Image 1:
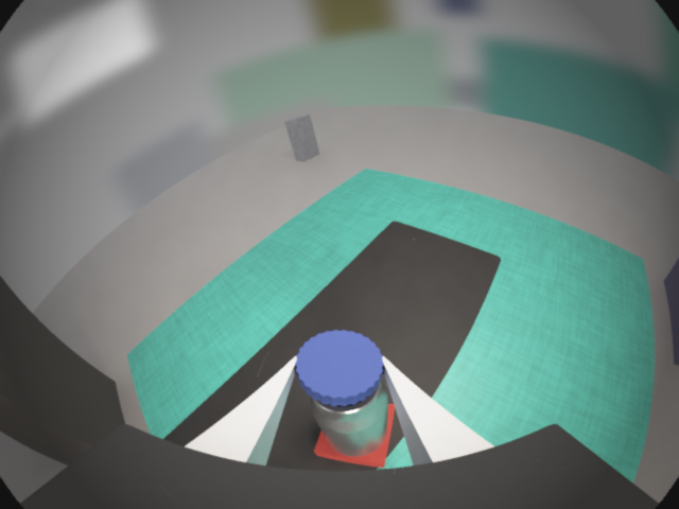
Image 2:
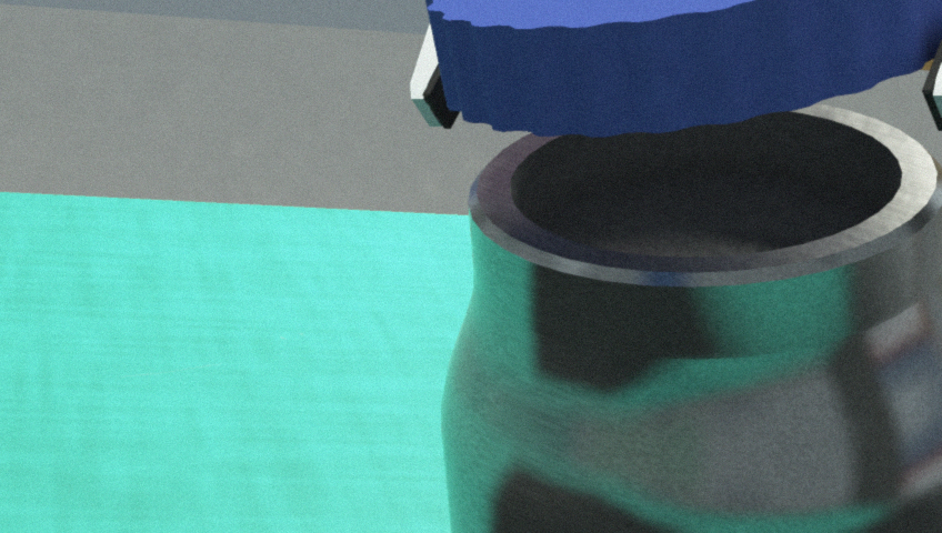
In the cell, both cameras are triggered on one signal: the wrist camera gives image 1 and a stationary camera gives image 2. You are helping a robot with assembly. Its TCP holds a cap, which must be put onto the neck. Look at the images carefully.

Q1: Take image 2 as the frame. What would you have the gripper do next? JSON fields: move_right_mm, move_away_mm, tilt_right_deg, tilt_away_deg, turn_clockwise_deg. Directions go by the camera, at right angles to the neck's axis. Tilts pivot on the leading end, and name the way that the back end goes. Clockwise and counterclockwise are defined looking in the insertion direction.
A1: {"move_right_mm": -1.2, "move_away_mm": 1.1, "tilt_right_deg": 7, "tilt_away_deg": -4, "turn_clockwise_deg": 0}
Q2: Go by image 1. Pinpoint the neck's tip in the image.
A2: (344, 381)
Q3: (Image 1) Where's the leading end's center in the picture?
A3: (339, 369)
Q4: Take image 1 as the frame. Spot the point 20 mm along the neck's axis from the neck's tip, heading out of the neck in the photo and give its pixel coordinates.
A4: (340, 366)
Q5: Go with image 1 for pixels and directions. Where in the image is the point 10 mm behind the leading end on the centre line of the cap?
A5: (339, 361)
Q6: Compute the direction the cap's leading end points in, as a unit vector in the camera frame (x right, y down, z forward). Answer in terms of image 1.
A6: [0.00, 0.88, 0.47]
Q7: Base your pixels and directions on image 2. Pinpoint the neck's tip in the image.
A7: (703, 175)
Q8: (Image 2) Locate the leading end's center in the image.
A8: (710, 45)
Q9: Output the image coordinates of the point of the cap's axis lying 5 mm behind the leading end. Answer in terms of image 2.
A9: (703, 1)
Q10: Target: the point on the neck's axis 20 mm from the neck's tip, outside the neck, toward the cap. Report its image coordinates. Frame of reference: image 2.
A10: (698, 4)
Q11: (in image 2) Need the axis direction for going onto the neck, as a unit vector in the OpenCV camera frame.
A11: [0.08, 0.90, 0.42]
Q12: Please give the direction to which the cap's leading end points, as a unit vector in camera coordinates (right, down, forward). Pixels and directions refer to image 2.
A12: [0.19, 0.92, 0.34]
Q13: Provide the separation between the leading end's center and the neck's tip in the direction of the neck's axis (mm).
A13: 16 mm
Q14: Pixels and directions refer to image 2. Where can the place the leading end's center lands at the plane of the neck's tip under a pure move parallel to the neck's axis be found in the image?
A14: (714, 178)
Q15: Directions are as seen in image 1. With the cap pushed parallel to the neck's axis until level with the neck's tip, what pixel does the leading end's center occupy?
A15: (342, 381)
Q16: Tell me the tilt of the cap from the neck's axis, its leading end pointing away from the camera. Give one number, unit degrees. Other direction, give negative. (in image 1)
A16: 2
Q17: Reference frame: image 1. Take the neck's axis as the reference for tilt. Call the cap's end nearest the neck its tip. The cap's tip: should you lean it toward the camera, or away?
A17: toward
